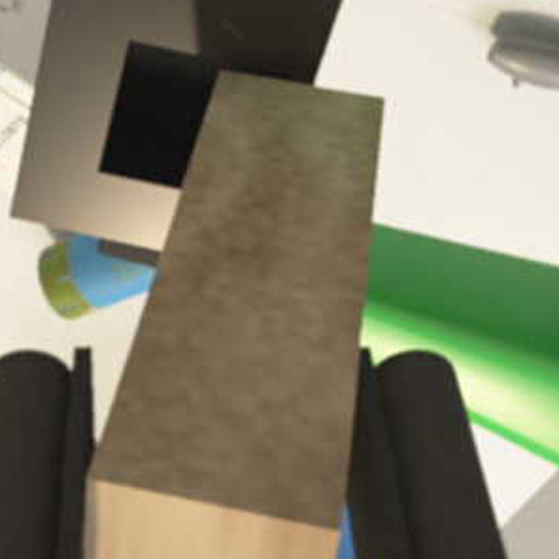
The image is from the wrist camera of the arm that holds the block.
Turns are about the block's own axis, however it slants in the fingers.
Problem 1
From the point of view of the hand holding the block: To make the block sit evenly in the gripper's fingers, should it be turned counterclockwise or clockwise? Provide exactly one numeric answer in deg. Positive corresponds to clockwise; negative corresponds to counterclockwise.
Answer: -4
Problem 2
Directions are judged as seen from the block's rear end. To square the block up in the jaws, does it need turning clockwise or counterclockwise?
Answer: Counterclockwise
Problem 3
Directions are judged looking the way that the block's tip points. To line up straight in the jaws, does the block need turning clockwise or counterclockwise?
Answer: Counterclockwise
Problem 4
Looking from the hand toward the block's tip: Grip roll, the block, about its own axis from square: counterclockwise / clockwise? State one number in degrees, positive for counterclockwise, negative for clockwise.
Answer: -4
